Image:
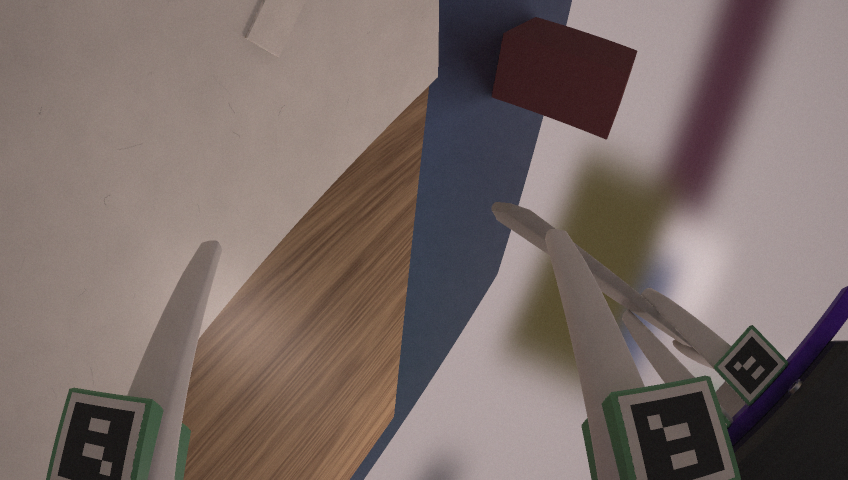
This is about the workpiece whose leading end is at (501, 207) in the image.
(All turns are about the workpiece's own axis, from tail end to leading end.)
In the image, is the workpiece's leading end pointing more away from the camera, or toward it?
Toward
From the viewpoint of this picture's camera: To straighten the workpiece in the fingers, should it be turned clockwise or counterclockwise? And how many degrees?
Clockwise, 25°
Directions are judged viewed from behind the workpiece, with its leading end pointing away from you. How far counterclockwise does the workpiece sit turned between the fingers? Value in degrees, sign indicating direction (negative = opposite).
-25
